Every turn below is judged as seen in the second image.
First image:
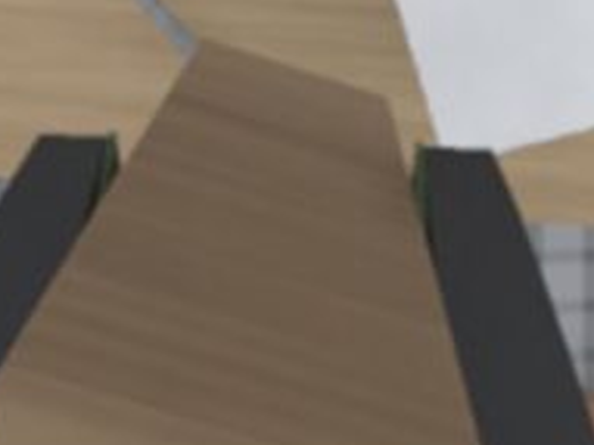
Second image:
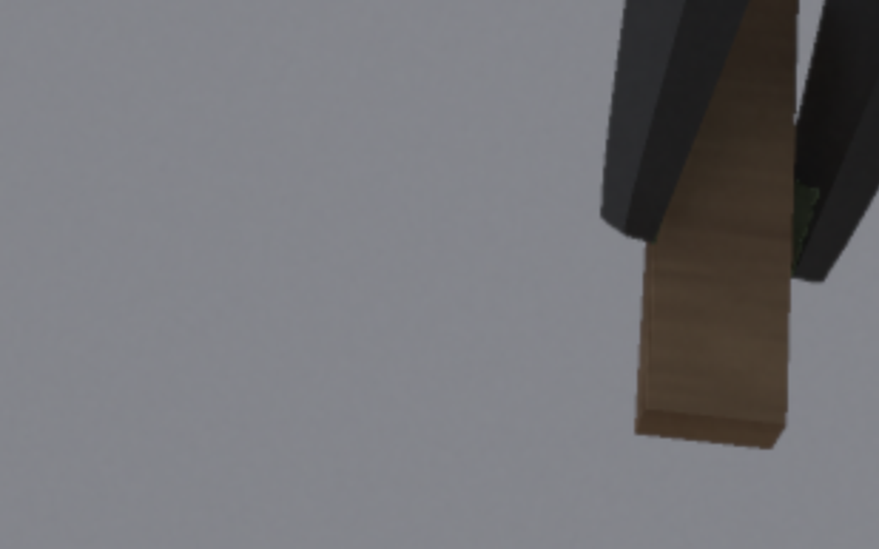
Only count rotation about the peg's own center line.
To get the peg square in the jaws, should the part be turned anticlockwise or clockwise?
clockwise
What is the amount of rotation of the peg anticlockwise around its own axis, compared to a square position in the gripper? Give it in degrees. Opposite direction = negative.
17
